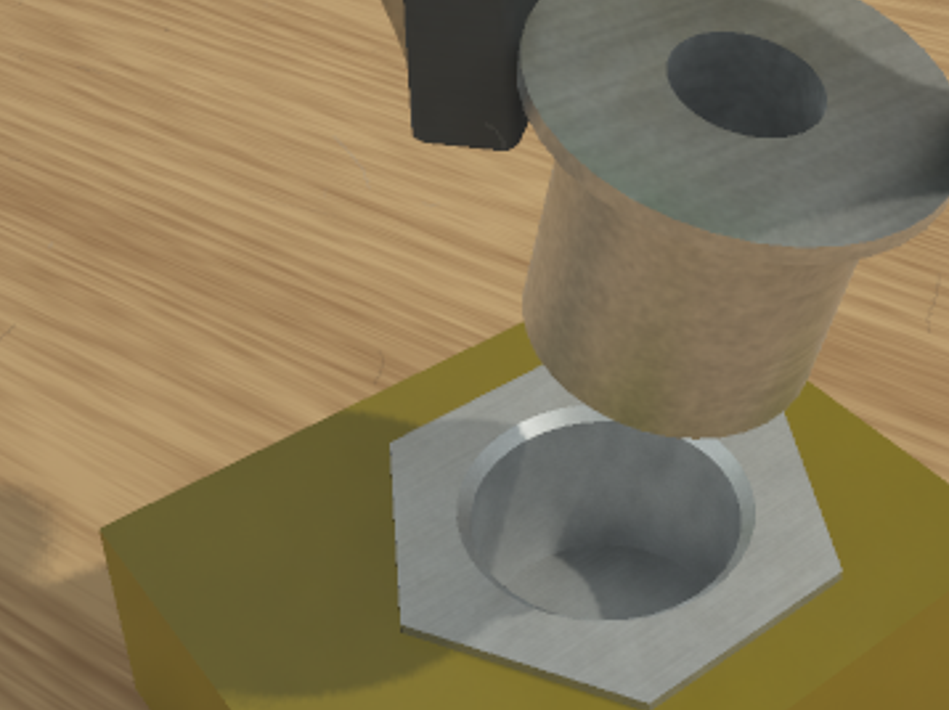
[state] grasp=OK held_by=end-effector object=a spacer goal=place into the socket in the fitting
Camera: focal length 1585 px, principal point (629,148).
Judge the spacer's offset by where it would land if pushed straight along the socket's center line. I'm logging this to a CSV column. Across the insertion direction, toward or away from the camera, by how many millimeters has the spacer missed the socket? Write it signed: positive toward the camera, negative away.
3
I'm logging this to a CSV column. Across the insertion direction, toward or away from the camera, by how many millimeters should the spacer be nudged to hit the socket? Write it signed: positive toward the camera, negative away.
-3
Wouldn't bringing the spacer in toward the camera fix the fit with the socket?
No
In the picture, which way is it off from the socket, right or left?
right
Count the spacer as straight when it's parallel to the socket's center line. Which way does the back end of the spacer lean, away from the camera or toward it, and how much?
Toward the camera, 8 degrees.
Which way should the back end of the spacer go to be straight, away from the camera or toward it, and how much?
Away from the camera, 8 degrees.
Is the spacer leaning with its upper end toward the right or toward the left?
Its upper end is leaning toward the right.
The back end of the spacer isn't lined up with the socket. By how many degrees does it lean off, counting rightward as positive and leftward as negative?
+11°
